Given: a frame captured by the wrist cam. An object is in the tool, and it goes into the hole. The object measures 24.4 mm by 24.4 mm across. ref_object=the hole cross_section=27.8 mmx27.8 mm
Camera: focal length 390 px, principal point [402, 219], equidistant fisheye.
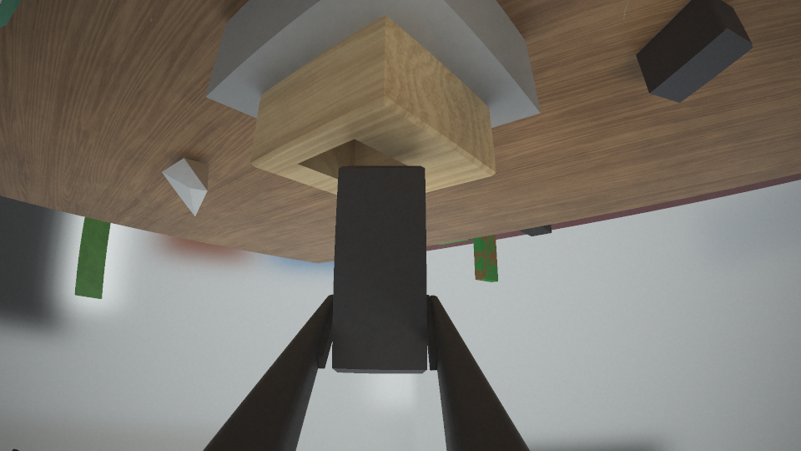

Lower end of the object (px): [383, 179]
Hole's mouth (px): [353, 165]
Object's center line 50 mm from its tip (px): [381, 345]
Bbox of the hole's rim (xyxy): [297, 139, 410, 185]
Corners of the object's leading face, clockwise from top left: [343, 166], [420, 165], [417, 191], [352, 191]
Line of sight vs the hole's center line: 66.6 degrees
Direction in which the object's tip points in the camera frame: [0.00, -0.97, 0.26]

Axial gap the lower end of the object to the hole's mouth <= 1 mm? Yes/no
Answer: No
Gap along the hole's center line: 9.3 mm
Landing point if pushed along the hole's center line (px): [383, 152]

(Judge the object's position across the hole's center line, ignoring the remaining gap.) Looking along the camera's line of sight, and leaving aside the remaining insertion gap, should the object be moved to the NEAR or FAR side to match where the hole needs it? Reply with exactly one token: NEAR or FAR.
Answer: FAR

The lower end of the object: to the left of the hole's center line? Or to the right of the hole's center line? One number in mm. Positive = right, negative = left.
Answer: 9.8

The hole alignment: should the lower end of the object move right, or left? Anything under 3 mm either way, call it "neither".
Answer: Left

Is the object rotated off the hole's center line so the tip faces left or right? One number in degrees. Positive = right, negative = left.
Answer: 0.6
